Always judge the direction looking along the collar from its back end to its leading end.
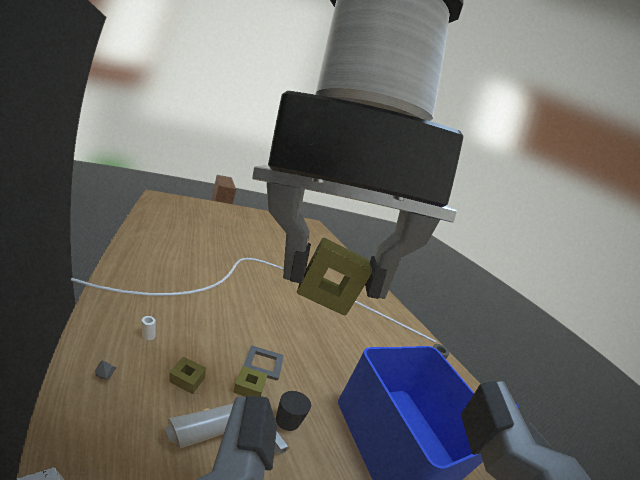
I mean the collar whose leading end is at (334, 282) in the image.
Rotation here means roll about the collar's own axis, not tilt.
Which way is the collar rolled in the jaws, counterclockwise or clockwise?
Counterclockwise

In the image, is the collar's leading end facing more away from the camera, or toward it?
Toward
